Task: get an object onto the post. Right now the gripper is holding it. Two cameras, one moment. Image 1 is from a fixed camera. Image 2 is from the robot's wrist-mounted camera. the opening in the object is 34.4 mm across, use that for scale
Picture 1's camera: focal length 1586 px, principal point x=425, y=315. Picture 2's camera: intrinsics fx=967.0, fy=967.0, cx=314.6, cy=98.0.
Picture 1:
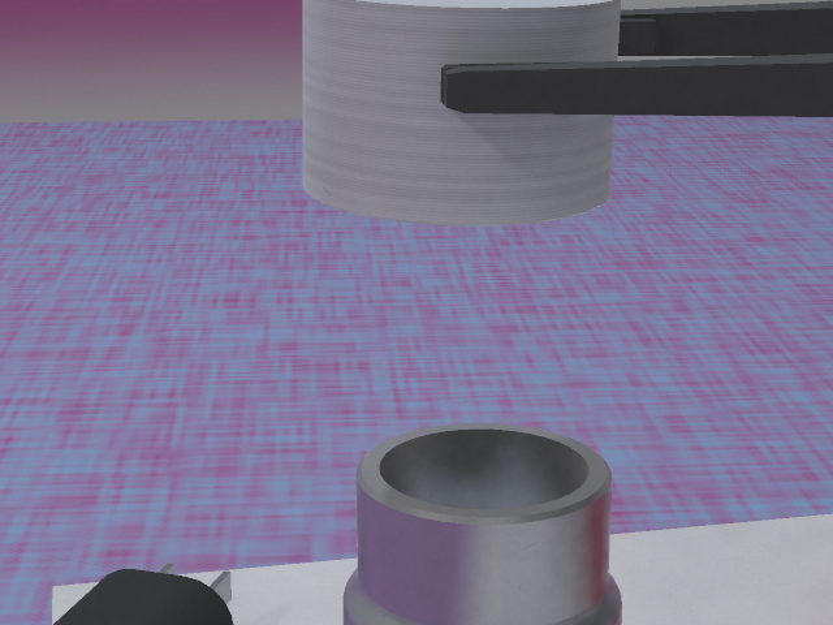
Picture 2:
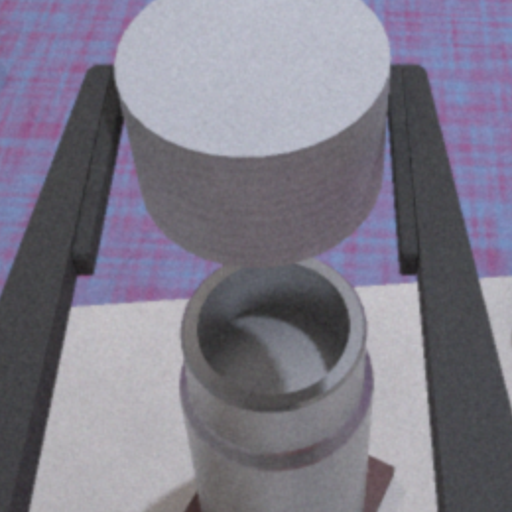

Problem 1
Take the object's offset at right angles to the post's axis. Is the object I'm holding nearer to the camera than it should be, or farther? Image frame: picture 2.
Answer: It's farther than it should be.
